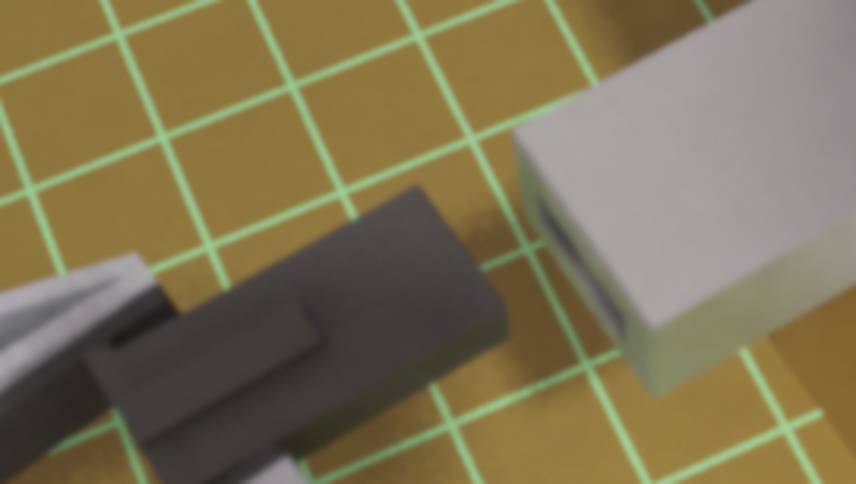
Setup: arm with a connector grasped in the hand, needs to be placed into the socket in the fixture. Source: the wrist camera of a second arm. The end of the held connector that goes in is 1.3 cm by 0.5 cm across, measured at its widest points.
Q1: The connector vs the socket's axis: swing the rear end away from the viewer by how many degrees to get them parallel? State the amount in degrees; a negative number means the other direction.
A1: +2
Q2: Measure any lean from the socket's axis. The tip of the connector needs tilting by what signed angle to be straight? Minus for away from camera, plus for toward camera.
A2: +2°
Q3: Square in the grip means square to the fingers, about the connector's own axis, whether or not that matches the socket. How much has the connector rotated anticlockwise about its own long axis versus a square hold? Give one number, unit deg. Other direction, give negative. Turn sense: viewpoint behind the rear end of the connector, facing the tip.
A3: 0
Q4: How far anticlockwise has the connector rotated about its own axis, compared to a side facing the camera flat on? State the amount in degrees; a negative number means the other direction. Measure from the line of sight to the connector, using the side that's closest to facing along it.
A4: +28
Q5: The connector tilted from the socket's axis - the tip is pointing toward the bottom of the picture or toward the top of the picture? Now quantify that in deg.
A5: 1° up
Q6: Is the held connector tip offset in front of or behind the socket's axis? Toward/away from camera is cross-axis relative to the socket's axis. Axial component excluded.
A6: In front
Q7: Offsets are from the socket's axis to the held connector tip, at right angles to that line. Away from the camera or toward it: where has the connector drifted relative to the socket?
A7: Toward it
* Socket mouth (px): [581, 268]
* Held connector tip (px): [466, 259]
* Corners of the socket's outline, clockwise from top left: [536, 189], [624, 316], [627, 347], [541, 223]
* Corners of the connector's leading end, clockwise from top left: [419, 182], [508, 306], [513, 336], [425, 215]
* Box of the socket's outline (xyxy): [536, 189, 627, 347]
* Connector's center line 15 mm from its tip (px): [294, 357]
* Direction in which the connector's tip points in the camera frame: [0.83, -0.50, 0.25]
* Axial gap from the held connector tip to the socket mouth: 8.5 mm
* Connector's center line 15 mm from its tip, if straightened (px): [292, 354]
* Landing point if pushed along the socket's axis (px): [560, 207]
